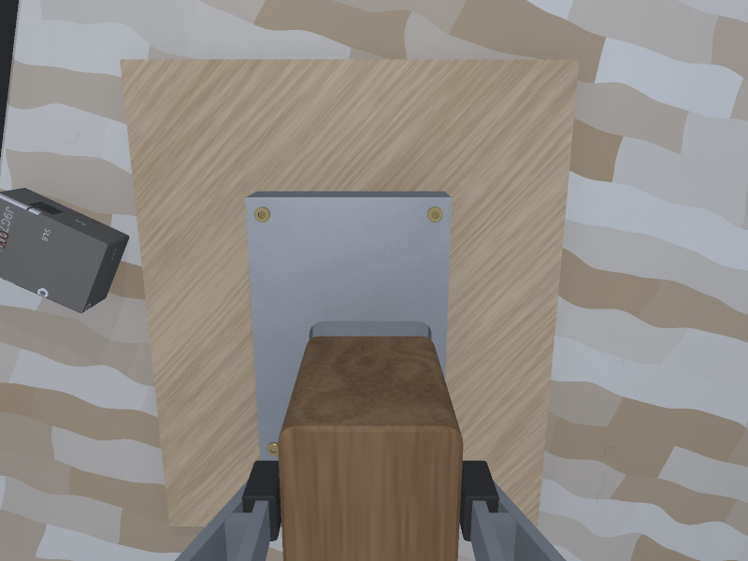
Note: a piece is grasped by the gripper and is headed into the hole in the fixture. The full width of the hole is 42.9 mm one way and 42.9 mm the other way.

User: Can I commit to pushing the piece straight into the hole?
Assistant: Yes. It's lined up and straight, so guide it straight in.

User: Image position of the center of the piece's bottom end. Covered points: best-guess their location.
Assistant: (370, 394)

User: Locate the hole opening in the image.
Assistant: (370, 378)

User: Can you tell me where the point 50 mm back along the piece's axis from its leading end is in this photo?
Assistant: (370, 485)

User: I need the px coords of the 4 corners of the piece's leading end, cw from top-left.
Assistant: (308, 337), (432, 337), (428, 447), (312, 447)

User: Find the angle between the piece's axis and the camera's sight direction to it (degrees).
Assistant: 26°

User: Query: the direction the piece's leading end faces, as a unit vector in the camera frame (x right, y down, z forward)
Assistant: [0.00, -0.25, 0.97]

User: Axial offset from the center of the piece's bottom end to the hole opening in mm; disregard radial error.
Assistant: 12.6 mm

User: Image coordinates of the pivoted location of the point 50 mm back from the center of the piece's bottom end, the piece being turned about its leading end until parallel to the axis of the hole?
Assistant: (370, 484)

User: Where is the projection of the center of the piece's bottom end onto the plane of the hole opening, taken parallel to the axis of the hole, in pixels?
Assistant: (370, 378)
